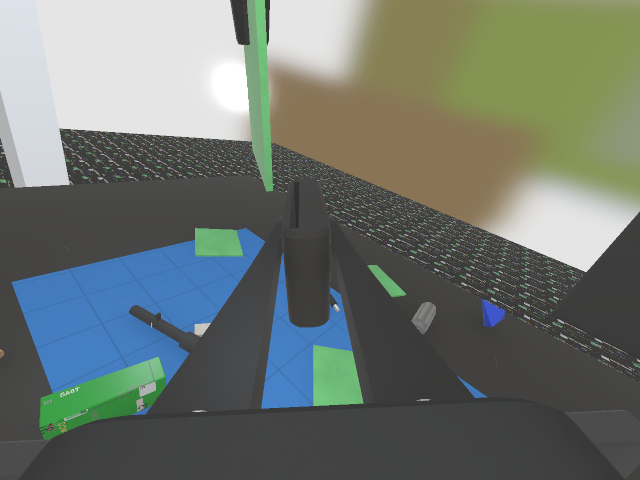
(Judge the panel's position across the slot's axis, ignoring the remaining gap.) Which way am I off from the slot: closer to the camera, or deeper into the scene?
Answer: Deeper into the scene.
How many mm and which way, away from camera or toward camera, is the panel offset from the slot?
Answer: 26.6 mm away from the camera.
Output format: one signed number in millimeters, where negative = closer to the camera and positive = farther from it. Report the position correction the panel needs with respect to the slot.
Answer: -26.6
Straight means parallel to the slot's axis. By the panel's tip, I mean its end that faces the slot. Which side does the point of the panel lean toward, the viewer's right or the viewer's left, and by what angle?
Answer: The viewer's left, 3°
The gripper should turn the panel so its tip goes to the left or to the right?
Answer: So the tip goes to the right.
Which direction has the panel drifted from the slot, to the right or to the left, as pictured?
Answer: It has drifted to the left.
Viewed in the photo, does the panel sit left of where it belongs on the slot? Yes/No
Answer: Yes
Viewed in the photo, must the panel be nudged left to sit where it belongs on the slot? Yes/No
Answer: No
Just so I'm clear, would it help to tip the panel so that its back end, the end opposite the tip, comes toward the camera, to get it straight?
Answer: No
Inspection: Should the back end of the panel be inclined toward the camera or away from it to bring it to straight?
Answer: The back end should be inclined 7° away from the camera.
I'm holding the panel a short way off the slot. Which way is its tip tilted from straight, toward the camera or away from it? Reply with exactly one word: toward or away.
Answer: away
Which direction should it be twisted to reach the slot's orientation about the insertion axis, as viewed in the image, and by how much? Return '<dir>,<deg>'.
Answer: clockwise,14
